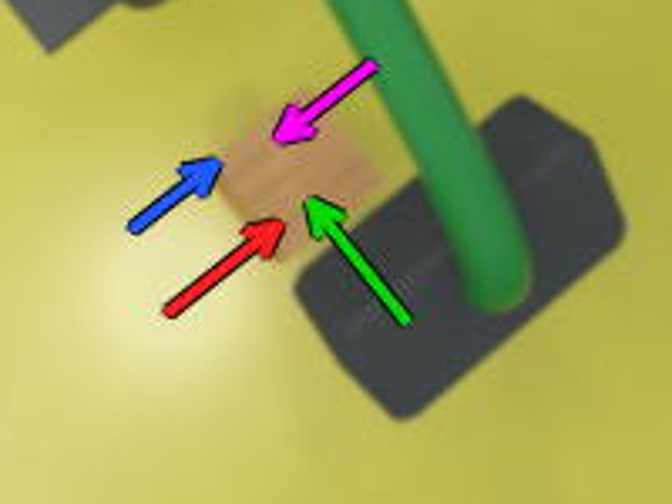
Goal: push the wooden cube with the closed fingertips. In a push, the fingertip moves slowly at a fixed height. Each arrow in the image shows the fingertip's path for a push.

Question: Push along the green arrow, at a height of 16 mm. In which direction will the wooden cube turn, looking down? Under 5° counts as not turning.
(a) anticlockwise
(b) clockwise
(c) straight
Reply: c
